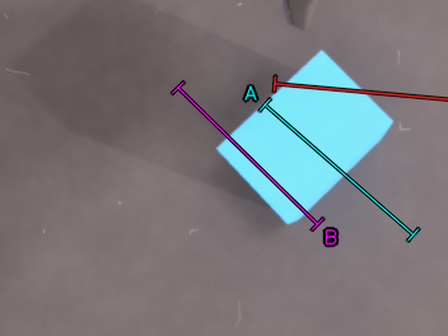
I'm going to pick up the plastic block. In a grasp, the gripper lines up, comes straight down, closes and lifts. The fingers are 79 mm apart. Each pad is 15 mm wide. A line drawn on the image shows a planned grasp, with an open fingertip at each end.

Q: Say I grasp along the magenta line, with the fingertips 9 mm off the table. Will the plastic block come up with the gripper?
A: Yes
